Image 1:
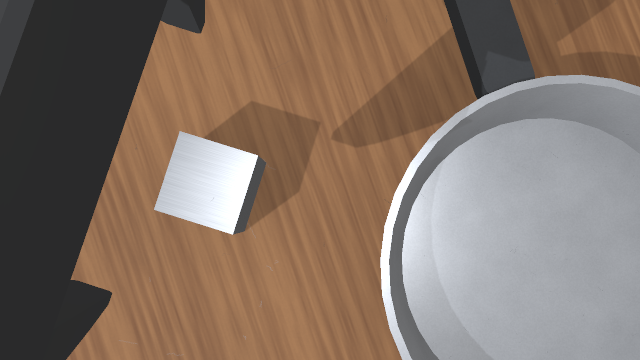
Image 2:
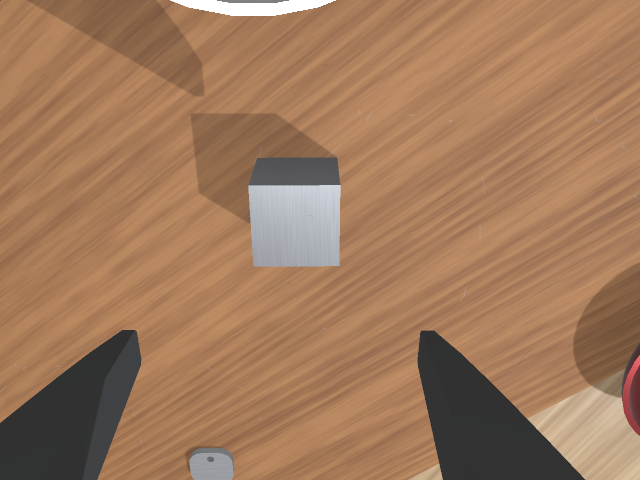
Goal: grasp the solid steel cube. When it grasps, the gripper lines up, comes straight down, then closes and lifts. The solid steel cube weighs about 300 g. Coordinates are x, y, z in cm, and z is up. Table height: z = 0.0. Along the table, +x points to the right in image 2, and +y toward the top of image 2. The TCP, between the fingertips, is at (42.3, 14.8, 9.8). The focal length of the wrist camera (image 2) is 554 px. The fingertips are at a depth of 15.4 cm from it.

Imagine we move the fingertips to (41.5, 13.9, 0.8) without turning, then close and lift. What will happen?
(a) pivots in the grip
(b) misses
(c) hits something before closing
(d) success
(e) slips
d

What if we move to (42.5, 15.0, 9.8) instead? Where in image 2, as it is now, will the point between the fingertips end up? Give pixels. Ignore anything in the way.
(286, 340)
